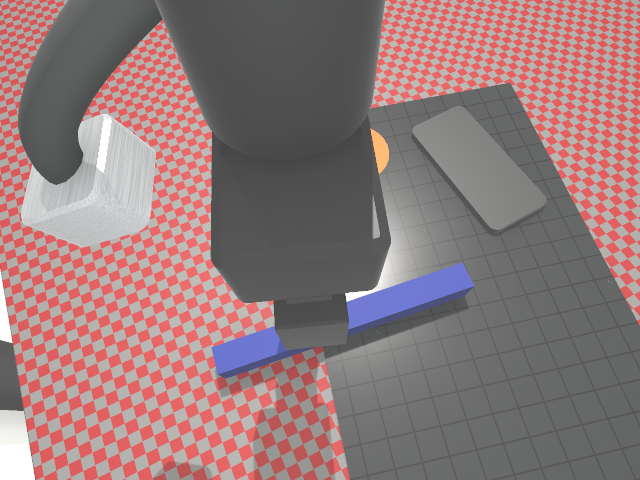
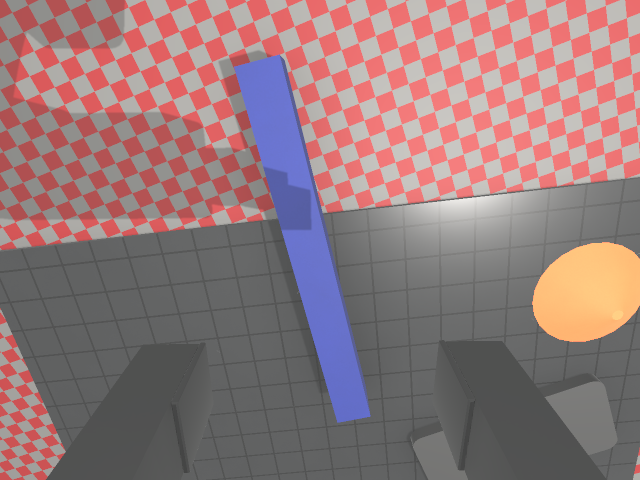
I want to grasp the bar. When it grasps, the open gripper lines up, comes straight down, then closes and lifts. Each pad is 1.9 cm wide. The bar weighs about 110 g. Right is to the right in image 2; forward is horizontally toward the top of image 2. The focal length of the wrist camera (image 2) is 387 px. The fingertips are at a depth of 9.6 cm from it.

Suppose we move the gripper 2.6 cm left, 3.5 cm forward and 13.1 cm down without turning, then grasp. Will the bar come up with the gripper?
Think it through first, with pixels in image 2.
Open fingertips: (220, 157) and (325, 156)
Their height above the table: 0.7 cm
Way in: clear.
The fingers overlap it by 2.1 cm from their tips.
Width at the pads: 2.6 cm
Once gripped, the pads press on it head-on.
Weight: about 110 g
Center of mass: (313, 260), 5.9 cm horizontally from the middle of where it's gripped
The pads can hold that.
Answer: Yes.
